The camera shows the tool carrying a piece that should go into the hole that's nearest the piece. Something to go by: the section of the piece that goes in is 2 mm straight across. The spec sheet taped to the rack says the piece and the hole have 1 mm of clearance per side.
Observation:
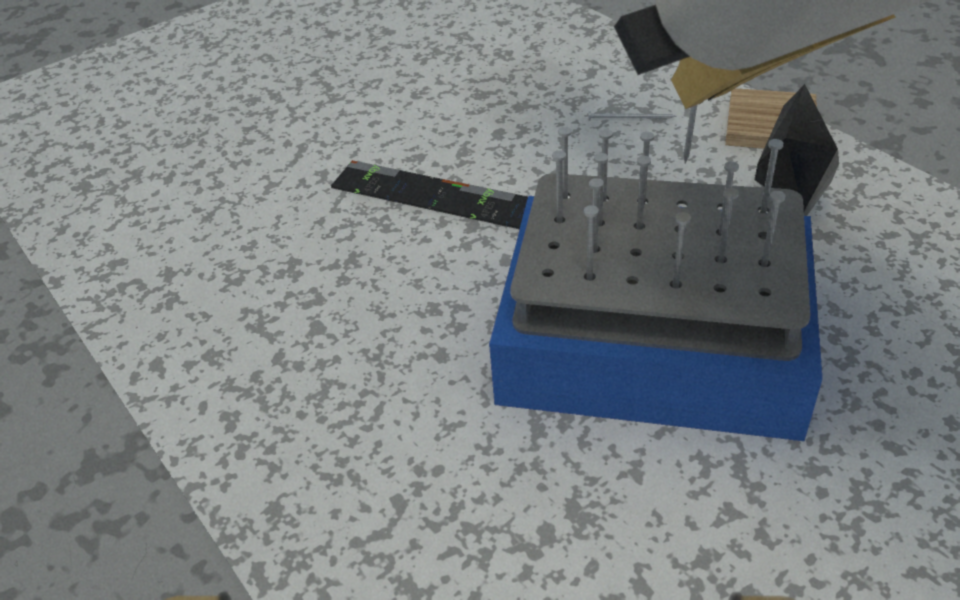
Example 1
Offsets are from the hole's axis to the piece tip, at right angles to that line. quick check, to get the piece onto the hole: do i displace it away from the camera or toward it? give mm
toward the camera, 1.0 mm
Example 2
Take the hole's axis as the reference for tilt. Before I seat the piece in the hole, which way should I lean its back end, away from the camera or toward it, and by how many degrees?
Toward the camera, by 7 degrees.
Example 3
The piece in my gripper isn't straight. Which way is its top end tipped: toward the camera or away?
Away from the camera.
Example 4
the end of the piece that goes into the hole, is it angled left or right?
left
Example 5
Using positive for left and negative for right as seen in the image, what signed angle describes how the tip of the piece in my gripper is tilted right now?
2°
